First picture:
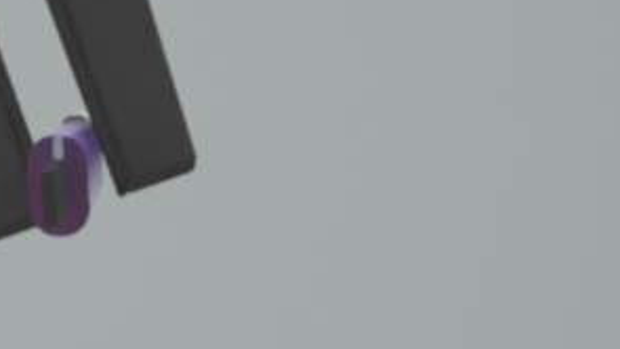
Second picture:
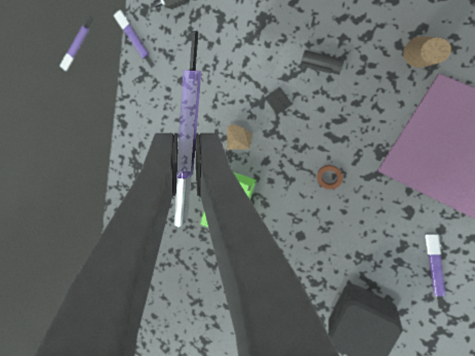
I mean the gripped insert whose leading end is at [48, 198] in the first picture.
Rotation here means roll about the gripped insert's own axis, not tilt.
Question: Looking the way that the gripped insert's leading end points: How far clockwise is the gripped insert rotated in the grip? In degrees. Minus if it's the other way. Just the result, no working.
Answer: -16.0
